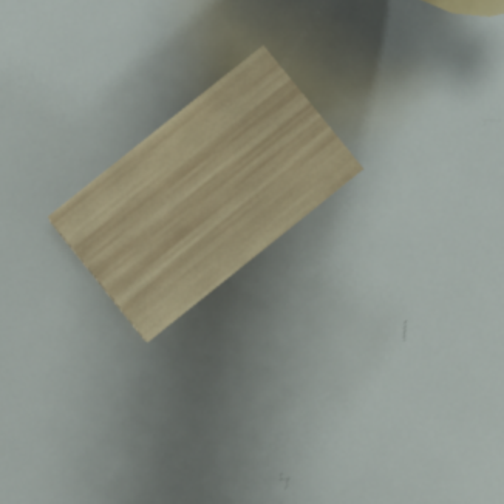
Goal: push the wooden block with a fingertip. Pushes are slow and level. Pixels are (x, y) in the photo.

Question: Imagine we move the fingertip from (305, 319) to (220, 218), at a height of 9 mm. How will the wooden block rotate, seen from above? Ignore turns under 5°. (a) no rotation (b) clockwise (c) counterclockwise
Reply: a
